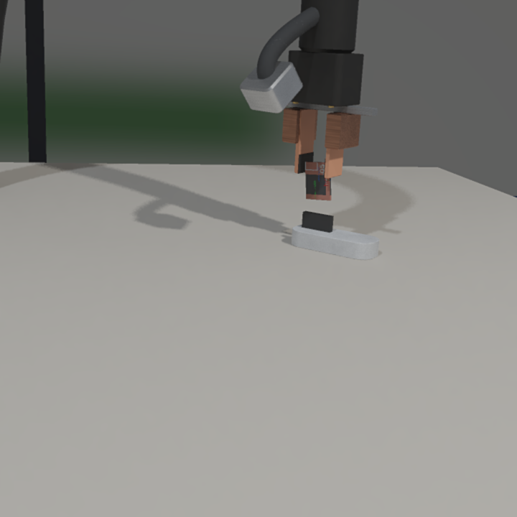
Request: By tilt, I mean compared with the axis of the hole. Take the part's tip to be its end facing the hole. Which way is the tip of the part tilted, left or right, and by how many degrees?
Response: Right, 5 degrees
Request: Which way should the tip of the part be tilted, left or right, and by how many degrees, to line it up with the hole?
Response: Left, 5 degrees
